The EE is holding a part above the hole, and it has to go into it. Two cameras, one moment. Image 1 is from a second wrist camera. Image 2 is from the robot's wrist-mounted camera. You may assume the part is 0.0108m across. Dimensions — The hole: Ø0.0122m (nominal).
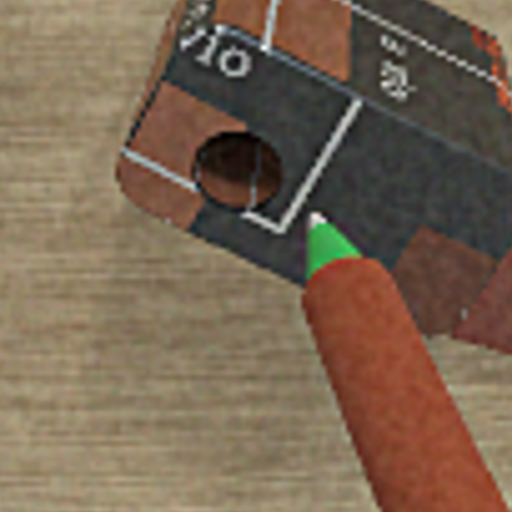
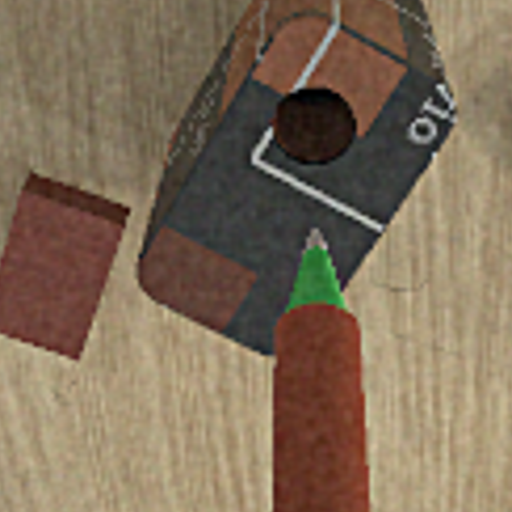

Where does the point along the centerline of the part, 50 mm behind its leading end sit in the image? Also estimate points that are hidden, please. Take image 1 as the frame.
(421, 461)
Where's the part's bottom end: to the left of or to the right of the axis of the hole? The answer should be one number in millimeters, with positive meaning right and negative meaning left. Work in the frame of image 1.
10
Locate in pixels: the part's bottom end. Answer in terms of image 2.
(315, 231)
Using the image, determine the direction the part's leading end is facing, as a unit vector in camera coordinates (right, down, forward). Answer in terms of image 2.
[-0.02, -0.58, 0.82]
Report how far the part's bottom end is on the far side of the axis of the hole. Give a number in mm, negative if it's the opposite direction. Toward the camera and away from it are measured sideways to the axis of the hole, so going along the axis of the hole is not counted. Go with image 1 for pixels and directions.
-2
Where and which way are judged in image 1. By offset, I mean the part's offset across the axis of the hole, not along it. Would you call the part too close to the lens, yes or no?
Yes
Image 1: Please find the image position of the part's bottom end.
(314, 215)
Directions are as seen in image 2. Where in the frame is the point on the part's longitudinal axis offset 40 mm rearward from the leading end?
(320, 462)
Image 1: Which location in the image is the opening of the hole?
(237, 172)
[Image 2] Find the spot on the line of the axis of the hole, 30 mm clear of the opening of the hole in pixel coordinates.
(314, 221)
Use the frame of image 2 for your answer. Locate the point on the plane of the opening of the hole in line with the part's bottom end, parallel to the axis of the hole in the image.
(315, 194)
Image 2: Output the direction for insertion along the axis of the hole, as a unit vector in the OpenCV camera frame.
[-0.01, -0.37, 0.93]
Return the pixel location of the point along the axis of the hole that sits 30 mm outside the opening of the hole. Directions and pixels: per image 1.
(215, 297)
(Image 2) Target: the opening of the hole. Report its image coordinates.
(313, 126)
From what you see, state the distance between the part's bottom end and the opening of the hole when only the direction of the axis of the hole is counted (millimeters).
12 mm
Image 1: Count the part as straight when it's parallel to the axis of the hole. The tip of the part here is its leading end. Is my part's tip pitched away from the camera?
Yes.
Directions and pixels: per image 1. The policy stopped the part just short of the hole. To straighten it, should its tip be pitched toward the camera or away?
Its tip should be pitched toward the camera.
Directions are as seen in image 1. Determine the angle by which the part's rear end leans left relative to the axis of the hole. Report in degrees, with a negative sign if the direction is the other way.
-13
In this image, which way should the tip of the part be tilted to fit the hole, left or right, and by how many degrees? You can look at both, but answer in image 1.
Right, 13 degrees
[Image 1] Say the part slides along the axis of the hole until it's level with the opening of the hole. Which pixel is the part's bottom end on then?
(317, 170)
